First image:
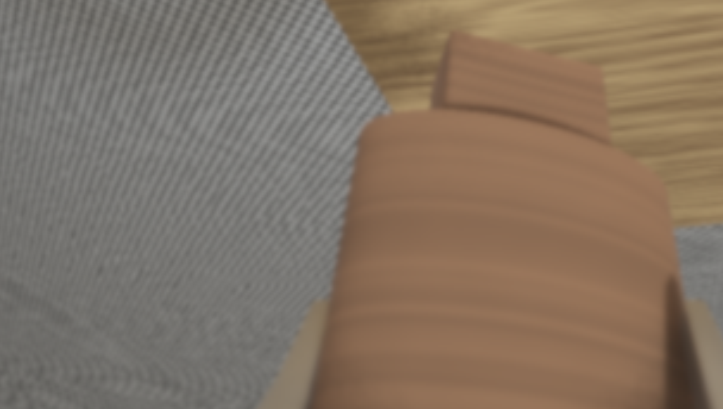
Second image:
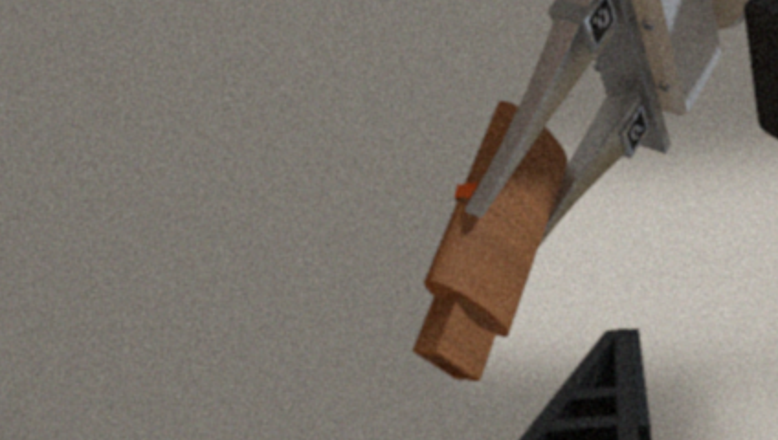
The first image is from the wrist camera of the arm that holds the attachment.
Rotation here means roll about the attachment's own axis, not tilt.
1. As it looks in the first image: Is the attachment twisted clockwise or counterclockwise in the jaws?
Clockwise
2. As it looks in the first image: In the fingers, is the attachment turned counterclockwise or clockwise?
Clockwise
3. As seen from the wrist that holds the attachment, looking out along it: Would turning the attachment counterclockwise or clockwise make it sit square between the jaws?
Counterclockwise
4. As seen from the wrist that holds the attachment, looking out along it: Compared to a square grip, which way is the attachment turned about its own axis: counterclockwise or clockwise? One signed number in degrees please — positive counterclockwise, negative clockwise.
-17
